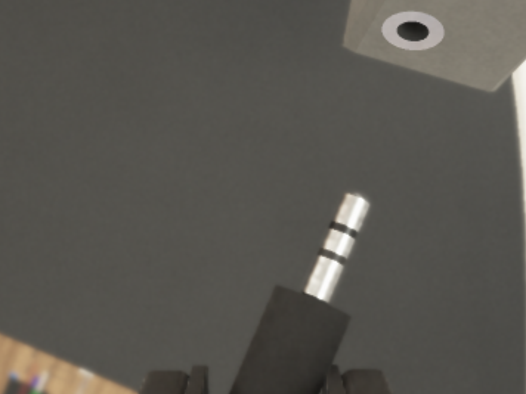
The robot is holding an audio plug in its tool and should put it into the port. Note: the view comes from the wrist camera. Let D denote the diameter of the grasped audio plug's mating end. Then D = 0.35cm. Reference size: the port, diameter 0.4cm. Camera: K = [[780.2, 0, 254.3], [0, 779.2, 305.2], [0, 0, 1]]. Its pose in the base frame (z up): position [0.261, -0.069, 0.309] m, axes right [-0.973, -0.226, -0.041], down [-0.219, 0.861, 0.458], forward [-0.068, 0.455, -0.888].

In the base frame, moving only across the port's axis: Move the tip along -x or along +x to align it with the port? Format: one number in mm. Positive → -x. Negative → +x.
3
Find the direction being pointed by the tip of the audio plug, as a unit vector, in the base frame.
[-0.18, -0.86, -0.47]
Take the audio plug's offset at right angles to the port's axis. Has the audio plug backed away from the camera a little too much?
Yes
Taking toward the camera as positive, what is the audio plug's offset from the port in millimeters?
-3 mm
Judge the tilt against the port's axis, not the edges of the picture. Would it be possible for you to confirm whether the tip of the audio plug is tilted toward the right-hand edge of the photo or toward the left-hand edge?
It is tilted toward the right-hand edge.
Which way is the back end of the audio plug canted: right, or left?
It's canted left.
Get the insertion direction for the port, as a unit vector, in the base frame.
[0.00, -0.74, -0.67]
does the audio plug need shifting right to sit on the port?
yes
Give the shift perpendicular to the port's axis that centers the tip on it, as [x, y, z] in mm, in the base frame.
[-2.6, -2.1, 2.4]
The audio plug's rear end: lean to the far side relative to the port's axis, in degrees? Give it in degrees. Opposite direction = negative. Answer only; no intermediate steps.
11
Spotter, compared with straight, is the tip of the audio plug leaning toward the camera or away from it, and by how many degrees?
Toward the camera, 11°
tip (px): (357,195)
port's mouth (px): (412,31)
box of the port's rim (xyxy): [396, 21, 429, 41]
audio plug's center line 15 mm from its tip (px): (309,309)
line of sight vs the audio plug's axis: 78°
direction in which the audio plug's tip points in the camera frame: [0.39, -0.92, 0.04]
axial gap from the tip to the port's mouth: 22 mm
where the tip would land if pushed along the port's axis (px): (385,40)
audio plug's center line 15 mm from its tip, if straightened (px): (337,312)
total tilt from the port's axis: 17°
